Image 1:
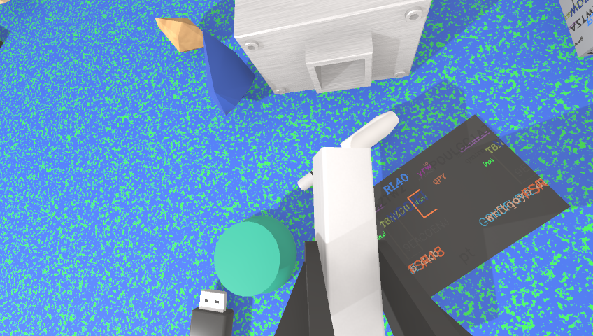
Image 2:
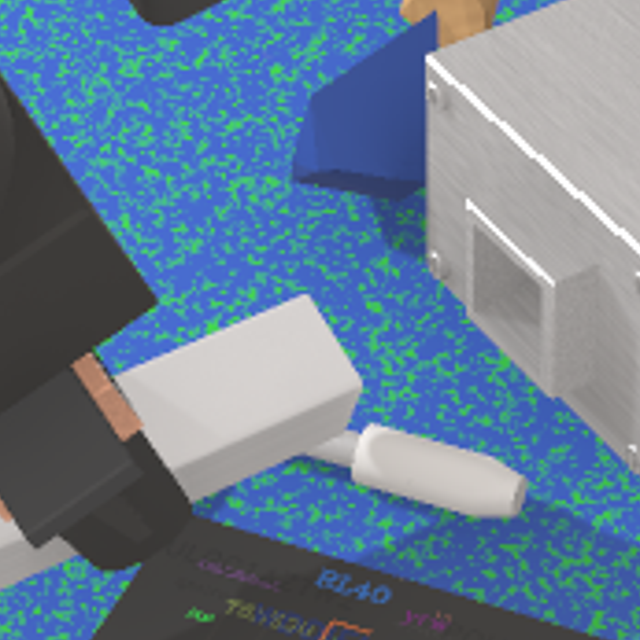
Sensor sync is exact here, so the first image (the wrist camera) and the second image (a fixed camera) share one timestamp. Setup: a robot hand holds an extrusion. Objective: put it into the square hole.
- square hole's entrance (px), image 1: (341, 76)
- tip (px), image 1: (339, 153)
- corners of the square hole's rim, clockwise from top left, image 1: (314, 67), (365, 58), (365, 84), (321, 90)
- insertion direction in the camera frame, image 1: [-0.02, -0.98, 0.20]
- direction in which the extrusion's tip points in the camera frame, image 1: [-0.02, -0.98, 0.20]
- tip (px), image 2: (324, 364)
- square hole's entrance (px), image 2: (507, 300)
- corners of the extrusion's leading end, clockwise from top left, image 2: (305, 290), (364, 384), (342, 437), (285, 345)
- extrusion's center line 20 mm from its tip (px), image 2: (224, 408)
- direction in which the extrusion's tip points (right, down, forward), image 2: [0.83, -0.33, 0.46]
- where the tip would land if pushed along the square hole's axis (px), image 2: (499, 286)
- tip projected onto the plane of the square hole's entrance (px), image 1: (335, 75)
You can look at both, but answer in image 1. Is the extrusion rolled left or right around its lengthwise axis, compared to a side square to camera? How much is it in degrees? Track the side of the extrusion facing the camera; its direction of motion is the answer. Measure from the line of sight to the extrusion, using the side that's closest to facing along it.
18.3 degrees right
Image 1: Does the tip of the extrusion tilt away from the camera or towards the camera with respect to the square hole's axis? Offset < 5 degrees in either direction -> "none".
none
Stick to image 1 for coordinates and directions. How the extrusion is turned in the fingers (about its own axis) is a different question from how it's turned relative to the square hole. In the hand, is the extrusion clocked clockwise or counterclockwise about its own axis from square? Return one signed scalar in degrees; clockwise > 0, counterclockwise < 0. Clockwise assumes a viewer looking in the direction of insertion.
8.3
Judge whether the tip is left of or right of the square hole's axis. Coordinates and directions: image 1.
left
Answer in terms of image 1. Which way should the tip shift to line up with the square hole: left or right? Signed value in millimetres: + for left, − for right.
-2
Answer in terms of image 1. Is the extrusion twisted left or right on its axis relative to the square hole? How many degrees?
22.8 degrees right
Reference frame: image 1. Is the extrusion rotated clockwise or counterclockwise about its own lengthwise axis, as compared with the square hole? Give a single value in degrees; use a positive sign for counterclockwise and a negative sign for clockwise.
-22.8
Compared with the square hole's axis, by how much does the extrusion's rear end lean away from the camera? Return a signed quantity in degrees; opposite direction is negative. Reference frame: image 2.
0.0
